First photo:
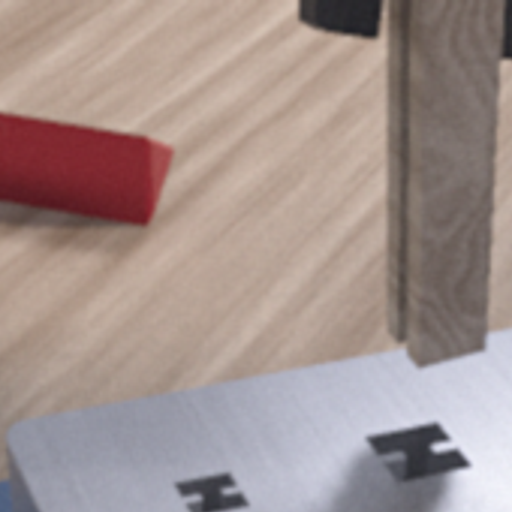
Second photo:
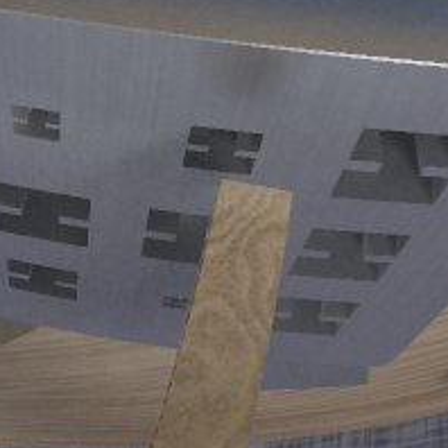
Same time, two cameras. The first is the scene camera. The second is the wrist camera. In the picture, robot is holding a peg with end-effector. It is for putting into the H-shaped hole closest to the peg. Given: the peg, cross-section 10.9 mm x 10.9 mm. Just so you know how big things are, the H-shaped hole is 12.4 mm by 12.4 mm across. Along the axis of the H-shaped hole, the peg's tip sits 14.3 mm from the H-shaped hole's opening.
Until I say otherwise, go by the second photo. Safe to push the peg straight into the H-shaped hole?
Not yet. Swing the peg's rear end 5° right, pivoting on its tip. Move the peg 5.3 mm left and 5.9 mm to the far side. Then guide it straight in.
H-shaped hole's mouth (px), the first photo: [418, 451]
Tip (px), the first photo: [436, 340]
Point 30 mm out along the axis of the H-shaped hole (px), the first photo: [438, 270]
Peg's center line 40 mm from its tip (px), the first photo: [442, 75]
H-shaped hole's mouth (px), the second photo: [221, 151]
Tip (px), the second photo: [250, 204]
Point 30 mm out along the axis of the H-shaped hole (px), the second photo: [203, 309]
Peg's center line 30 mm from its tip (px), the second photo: [212, 385]
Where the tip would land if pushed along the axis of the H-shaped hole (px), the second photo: [254, 131]
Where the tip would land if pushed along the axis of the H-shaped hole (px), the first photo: [426, 422]

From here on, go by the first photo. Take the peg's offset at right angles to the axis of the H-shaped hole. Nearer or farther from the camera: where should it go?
nearer

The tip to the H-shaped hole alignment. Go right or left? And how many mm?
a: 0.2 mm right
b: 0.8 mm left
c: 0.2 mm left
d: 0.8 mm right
b
